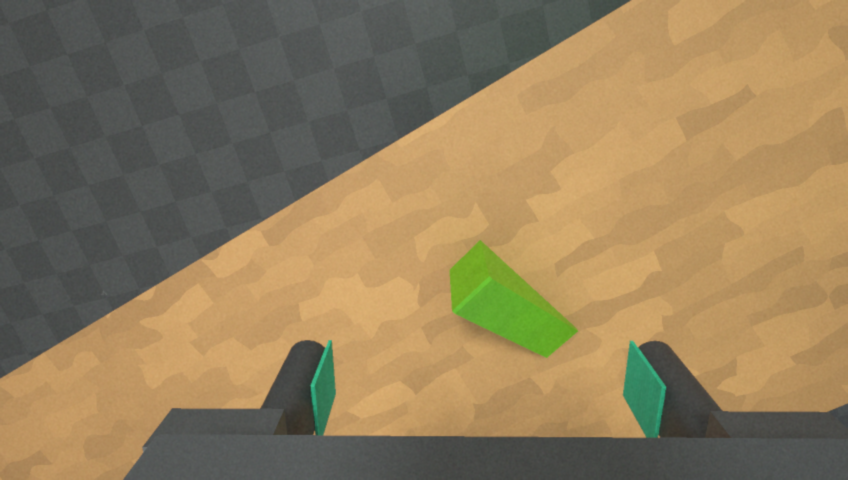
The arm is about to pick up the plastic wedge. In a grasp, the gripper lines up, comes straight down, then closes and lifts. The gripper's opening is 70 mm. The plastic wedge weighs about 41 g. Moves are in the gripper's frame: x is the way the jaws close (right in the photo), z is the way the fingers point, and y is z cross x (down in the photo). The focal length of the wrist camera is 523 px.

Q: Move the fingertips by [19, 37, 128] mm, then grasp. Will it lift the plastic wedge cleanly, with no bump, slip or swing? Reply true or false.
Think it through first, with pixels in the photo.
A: Open fingertips: [424, 290] and [566, 290]
Their height above the table: 20 mm
Way in: clear.
The fingers overlap it by 28 mm from their tips.
Width at the pads: 43 mm
Once gripped, the pads press on it about 5° from head-on.
Weight: about 41 g
Center of mass: [503, 300], 13 mm horizontally from the middle of where it's gripped
The pads can hold that.
Answer: true

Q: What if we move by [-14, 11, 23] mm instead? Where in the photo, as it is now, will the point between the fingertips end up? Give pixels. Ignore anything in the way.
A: [422, 355]

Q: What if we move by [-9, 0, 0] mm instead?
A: [443, 367]

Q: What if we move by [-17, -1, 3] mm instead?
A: [407, 358]

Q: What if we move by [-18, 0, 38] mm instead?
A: [412, 299]
